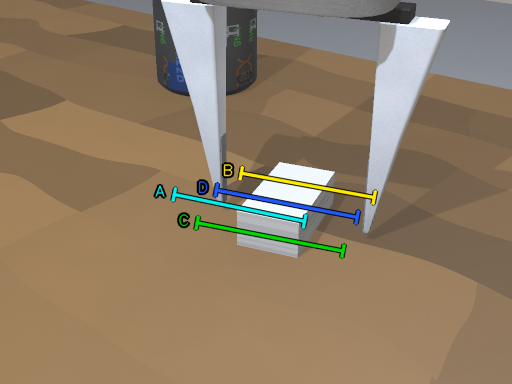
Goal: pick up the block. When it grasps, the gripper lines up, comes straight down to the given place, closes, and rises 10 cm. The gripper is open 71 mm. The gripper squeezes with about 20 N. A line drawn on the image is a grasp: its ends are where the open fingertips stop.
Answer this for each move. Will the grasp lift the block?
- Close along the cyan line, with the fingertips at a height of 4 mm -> No
